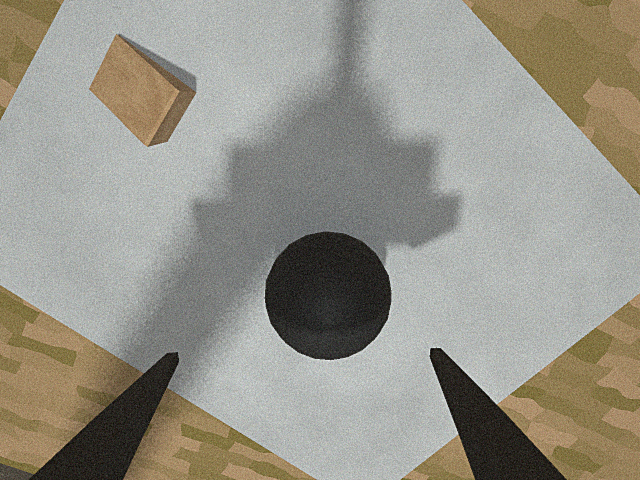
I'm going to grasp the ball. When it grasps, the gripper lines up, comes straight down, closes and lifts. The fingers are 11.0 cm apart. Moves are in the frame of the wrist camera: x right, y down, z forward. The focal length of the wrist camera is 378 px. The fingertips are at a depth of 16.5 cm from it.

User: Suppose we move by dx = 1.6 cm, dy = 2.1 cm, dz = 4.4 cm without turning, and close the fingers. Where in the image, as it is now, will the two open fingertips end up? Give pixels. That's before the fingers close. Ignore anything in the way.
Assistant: (236, 369) and (435, 366)

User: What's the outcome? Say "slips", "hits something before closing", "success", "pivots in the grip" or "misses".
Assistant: misses

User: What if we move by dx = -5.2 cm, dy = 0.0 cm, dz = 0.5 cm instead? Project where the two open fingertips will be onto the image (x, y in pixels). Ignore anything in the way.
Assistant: (68, 353) and (311, 348)

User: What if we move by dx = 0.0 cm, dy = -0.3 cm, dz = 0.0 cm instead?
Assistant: (178, 349) and (430, 344)

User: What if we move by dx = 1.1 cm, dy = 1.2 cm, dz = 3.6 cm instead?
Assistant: (224, 358) and (430, 354)

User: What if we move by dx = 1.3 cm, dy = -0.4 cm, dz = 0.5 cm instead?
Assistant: (210, 345) and (455, 340)
